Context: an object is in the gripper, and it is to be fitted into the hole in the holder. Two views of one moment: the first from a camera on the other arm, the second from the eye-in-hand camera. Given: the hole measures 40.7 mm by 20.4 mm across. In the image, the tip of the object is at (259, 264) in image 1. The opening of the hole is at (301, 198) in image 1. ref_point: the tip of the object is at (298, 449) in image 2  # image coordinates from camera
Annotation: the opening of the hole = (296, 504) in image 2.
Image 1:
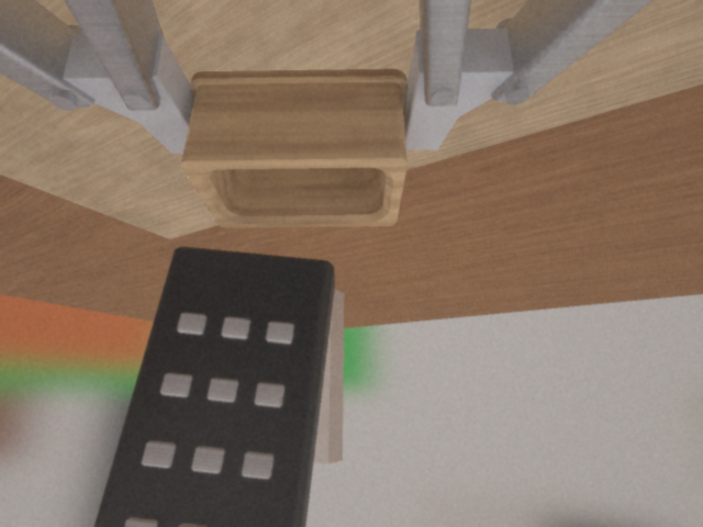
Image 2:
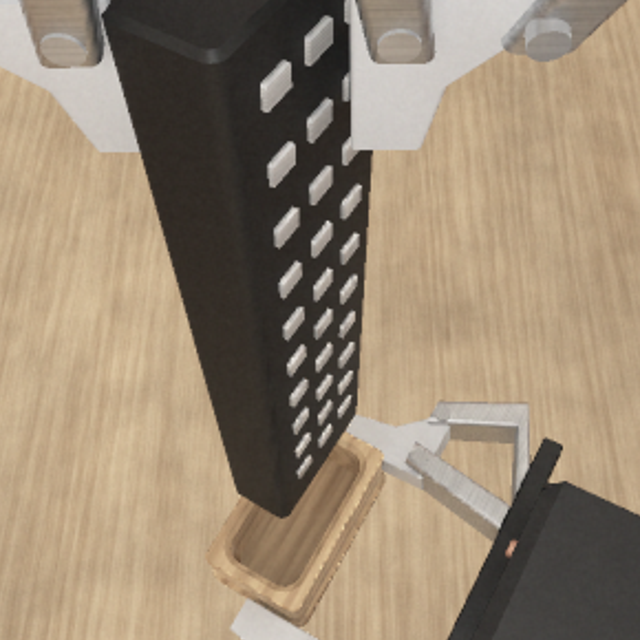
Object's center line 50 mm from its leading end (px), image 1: (211, 507)
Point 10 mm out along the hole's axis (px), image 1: (299, 235)
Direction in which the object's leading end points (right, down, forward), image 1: [0.10, -0.93, 0.37]
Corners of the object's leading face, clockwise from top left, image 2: (310, 386), (355, 410), (284, 518), (237, 490)
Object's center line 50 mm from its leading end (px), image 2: (288, 347)
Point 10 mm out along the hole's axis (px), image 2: (294, 495)
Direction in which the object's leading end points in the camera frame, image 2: [0.00, 0.51, 0.86]
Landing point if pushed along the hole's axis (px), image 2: (300, 465)
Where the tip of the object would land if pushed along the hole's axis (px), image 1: (265, 209)

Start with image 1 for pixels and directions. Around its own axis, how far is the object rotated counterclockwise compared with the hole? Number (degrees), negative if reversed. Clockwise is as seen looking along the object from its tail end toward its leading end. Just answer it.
-1.5

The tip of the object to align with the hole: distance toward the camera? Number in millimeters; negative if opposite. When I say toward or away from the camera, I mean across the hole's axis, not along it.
6.3

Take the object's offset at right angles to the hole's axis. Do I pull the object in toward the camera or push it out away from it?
Pull it in toward the camera, 6.3 mm.

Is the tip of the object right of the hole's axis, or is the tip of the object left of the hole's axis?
Left

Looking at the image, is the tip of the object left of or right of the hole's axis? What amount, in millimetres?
Left, 8.6 mm

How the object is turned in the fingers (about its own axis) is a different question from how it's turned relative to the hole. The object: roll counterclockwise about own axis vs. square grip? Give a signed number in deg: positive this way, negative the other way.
-30.3

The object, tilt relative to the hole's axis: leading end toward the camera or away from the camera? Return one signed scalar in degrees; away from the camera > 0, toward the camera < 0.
-3.8

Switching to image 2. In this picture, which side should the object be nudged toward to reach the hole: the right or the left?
It should be nudged toward the left.

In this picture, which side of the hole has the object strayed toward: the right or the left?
It has strayed toward the right.

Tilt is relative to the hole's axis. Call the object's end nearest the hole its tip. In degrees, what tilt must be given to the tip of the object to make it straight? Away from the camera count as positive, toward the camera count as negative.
+6.4°

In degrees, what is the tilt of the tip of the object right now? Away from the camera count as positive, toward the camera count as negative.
-6.4°
